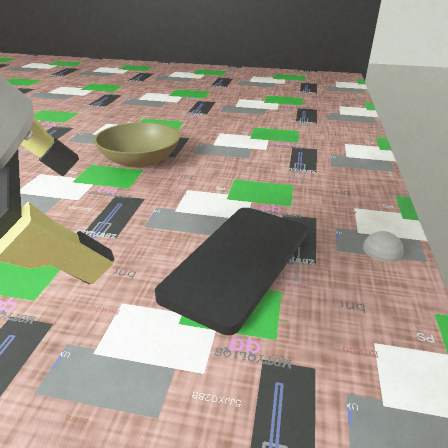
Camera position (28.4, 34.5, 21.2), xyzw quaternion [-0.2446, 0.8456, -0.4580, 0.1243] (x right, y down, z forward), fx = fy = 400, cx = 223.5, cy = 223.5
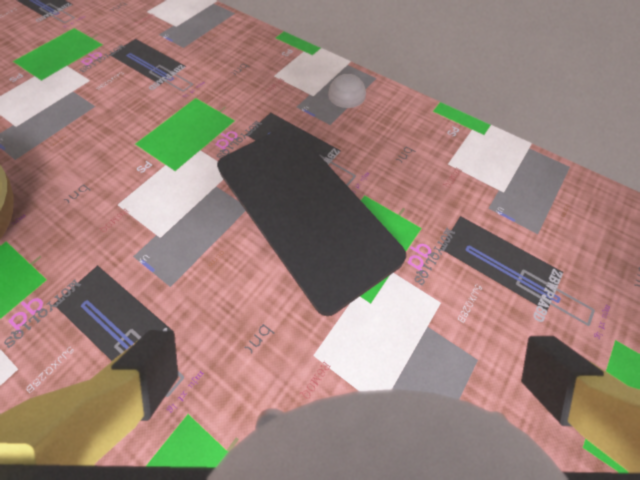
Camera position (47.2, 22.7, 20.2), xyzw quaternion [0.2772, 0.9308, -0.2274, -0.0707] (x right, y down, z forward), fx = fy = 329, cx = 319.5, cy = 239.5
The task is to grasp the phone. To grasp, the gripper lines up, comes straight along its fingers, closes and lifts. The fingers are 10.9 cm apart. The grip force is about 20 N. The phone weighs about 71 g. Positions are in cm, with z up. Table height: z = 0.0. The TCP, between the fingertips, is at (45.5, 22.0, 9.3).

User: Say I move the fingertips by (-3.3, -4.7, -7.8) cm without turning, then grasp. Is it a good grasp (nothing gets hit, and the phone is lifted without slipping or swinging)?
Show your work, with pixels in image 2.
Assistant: Open fingertips: (248, 275) and (428, 278)
Their height above the table: 1.5 cm
Way in: clear.
Between the pads: nothing. They close 0.3 cm short of it.
Answer: No.

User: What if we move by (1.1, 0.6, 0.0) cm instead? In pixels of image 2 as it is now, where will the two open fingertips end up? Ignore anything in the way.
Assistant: (149, 392) and (513, 397)

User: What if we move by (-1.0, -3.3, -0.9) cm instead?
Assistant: (179, 268) and (462, 272)

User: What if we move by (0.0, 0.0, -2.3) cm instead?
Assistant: (200, 363) and (489, 367)

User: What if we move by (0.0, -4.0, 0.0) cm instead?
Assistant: (134, 256) and (435, 260)

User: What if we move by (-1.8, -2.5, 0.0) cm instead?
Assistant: (198, 265) and (502, 269)

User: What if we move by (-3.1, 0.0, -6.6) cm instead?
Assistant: (282, 339) and (493, 342)
